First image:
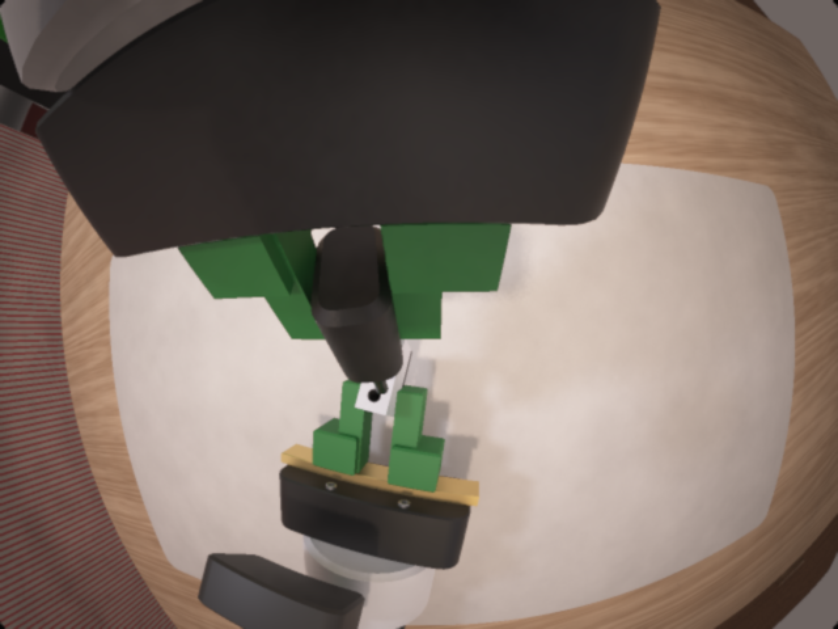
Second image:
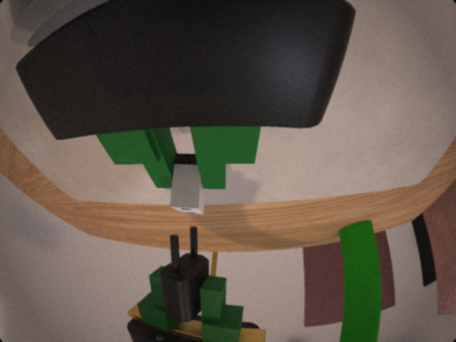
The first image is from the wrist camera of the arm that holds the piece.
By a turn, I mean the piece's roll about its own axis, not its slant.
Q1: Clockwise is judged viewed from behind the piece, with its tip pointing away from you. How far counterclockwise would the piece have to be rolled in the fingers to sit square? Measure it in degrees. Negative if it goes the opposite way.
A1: -9

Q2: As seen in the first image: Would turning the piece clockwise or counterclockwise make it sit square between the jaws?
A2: Clockwise
